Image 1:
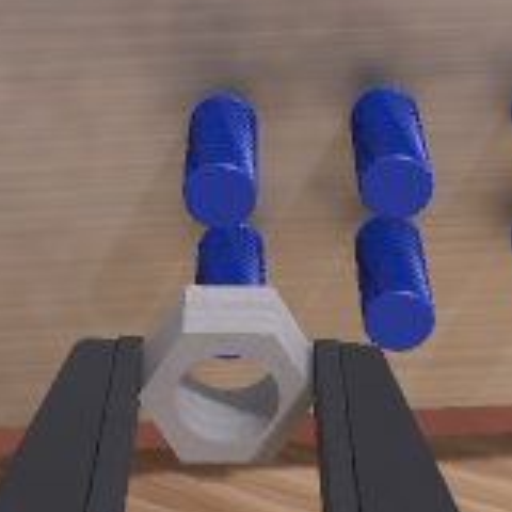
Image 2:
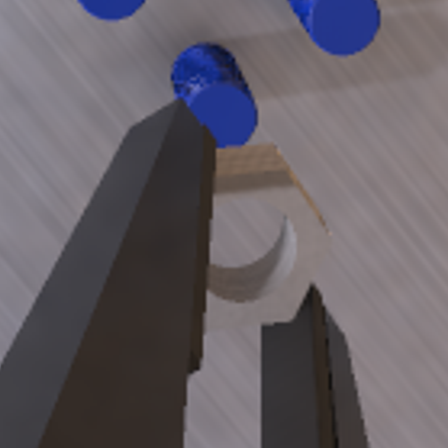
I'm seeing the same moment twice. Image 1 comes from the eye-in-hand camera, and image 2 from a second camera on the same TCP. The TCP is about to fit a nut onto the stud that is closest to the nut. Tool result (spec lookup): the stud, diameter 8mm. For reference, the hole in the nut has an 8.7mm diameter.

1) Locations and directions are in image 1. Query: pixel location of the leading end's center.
(228, 347)
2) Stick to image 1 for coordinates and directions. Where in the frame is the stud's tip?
(219, 197)
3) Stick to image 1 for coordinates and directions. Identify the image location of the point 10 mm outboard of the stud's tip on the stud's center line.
(217, 251)
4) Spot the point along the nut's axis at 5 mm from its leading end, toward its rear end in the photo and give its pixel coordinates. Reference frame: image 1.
(227, 384)
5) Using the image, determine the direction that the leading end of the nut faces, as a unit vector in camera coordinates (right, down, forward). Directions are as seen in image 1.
[-0.01, -0.32, 0.95]
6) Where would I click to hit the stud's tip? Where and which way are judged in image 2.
(220, 119)
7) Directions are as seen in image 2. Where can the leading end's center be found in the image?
(233, 218)
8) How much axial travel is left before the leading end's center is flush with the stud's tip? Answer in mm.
27.1 mm
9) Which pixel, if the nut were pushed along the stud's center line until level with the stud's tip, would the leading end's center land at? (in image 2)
(201, 117)
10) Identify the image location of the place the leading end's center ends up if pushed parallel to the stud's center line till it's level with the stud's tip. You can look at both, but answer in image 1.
(233, 184)
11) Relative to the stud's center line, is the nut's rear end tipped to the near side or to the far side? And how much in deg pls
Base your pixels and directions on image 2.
0 degrees
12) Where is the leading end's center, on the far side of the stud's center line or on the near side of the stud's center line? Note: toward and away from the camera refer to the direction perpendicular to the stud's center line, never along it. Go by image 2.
Near side
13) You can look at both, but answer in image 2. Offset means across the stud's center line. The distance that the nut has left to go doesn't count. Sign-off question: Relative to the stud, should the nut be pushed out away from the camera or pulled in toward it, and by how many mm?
Out away from the camera, 0.9 mm
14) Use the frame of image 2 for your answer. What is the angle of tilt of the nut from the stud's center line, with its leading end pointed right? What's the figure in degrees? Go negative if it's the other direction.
0
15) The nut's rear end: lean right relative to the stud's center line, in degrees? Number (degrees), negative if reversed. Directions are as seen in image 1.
0
